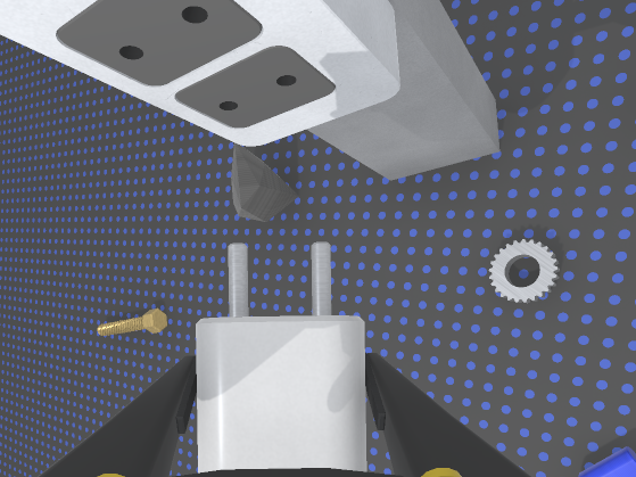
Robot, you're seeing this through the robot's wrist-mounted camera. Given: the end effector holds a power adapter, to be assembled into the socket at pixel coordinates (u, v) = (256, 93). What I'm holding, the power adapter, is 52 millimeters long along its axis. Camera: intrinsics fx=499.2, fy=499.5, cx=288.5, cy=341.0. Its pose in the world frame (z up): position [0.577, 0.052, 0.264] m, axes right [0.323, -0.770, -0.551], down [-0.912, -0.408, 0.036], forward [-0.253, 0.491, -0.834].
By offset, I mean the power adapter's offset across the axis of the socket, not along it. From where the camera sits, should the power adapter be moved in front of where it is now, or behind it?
behind
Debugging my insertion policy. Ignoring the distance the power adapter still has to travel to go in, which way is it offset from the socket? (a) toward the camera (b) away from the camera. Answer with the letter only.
a
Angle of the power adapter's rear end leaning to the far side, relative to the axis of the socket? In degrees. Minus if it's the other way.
1
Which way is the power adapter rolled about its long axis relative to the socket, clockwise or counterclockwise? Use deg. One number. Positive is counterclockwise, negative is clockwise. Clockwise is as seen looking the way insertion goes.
-34
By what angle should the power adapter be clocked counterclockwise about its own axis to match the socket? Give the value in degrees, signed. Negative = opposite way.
34
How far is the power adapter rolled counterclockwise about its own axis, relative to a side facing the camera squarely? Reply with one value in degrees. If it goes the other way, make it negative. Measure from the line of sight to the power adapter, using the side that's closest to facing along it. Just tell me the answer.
1
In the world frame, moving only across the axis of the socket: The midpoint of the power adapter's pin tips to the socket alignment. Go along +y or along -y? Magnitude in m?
0.0099 m +y
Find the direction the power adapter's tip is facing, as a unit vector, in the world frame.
[0.91, 0.42, -0.03]
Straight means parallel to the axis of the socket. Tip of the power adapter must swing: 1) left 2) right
1
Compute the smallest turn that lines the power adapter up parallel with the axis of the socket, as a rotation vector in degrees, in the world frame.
[1, -1, 3]
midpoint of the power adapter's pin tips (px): (279, 243)
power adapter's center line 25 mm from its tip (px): (280, 353)
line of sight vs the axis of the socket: 63°
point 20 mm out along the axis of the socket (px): (262, 169)
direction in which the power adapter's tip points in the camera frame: [-0.02, -1.00, 0.00]
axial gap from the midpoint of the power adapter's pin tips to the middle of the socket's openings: 0.0429 m
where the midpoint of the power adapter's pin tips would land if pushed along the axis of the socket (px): (264, 57)
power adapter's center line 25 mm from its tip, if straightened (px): (288, 352)
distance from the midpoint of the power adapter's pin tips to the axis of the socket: 0.0162 m
